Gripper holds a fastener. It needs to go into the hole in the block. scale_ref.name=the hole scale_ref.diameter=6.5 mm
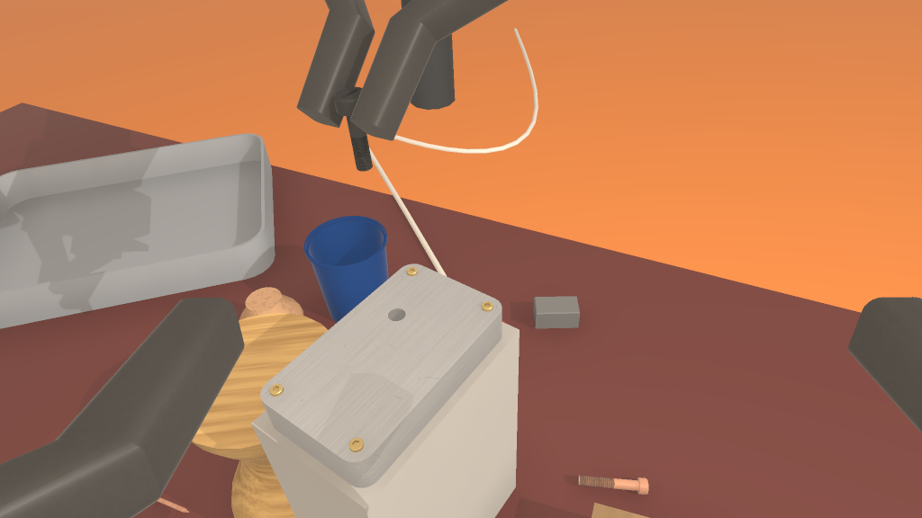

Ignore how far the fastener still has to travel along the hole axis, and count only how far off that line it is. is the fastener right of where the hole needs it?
no
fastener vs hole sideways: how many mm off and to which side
2 mm, left
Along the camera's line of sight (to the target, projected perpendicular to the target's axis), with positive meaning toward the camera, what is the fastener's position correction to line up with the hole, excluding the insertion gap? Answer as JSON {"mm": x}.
{"mm": 3}
